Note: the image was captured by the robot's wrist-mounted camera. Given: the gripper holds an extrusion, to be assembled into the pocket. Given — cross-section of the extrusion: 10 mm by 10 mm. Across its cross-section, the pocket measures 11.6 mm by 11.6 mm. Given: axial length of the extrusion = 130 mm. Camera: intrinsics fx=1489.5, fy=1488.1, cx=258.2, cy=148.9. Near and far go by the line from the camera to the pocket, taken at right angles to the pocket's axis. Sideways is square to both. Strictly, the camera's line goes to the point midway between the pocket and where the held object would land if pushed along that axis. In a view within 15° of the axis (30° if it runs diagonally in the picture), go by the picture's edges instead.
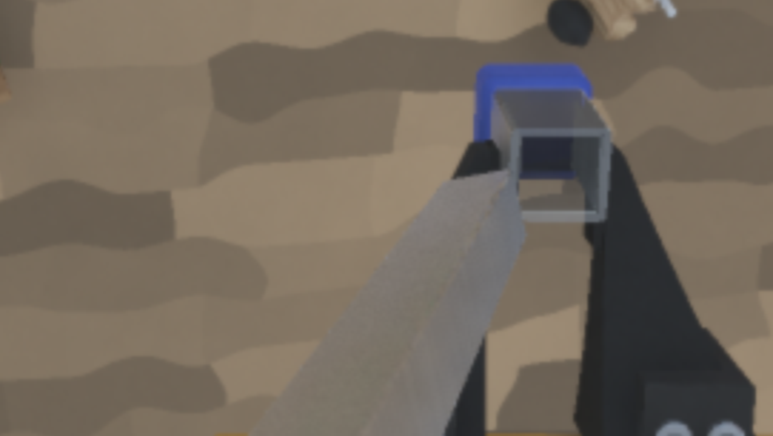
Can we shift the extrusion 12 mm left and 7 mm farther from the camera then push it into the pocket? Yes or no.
No. That move goes the wrong way. Tilt the extrusion's back end 10° right and 14° farther from the camera, pivoting on its tip. Turn it 15° clockwise, as seen from its back end. Move the extrusion 12 mm right and 7 mm farther from the camera. Then push it straight in.
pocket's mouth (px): (559, 175)
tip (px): (483, 210)
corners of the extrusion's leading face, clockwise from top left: (440, 181), (511, 168), (527, 239), (455, 251)
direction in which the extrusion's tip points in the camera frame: [0.26, -0.17, 0.95]
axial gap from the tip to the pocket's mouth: 18 mm
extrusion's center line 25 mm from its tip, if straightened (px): (510, 284)
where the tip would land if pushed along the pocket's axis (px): (468, 167)
